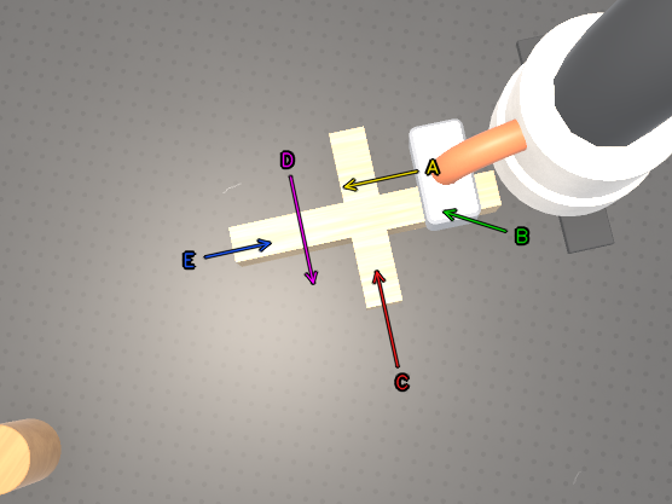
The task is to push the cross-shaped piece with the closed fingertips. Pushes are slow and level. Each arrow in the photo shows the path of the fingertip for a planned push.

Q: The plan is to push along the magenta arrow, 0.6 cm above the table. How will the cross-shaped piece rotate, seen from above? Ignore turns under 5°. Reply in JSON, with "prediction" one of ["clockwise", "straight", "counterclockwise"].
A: {"prediction": "counterclockwise"}
